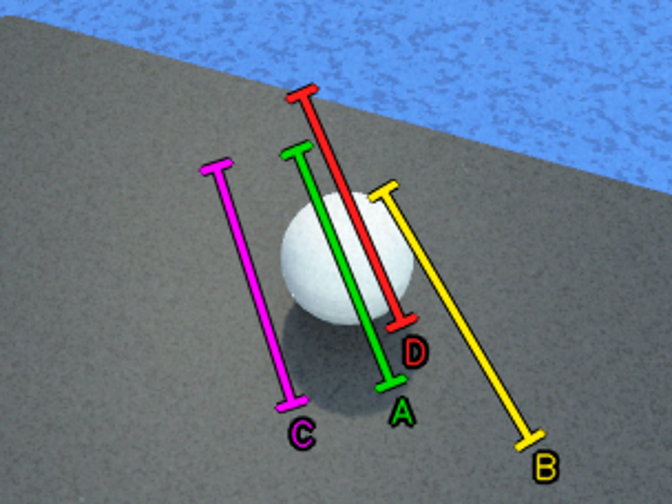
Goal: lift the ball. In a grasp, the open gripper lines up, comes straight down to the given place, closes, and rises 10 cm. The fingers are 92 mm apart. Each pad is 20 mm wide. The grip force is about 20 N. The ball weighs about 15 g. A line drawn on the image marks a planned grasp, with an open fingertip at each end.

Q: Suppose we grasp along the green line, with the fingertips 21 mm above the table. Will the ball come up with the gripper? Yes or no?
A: Yes
